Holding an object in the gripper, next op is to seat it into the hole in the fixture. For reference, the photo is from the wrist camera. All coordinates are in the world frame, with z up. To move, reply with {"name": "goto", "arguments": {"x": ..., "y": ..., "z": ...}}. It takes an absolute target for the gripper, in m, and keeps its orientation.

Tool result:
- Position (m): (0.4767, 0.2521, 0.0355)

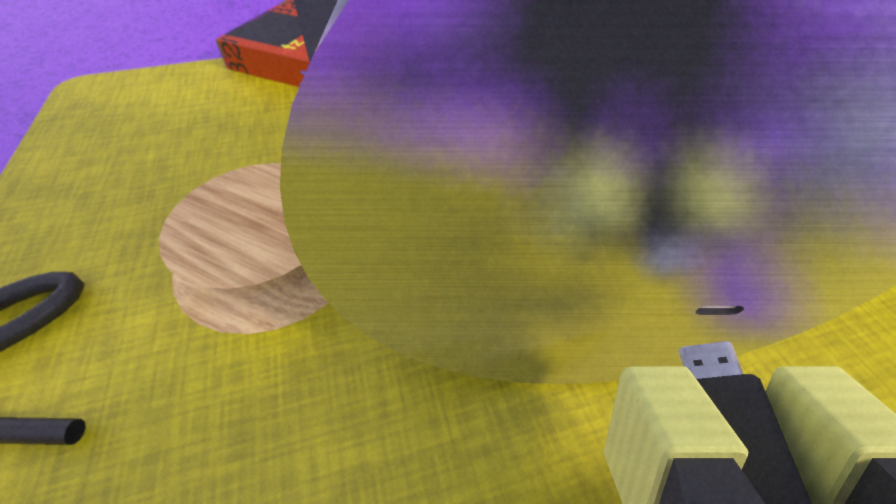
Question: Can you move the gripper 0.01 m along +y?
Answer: {"name": "goto", "arguments": {"x": 0.4767, "y": 0.2621, "z": 0.0355}}
